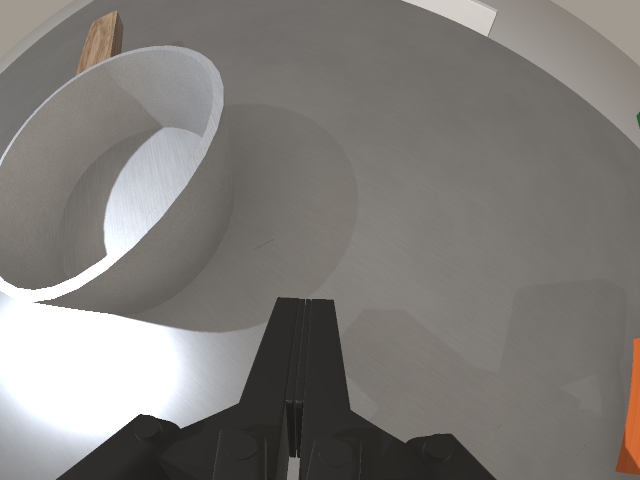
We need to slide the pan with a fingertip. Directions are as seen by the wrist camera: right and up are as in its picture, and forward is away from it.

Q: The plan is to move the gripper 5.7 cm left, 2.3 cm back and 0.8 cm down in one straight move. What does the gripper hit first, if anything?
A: Nothing
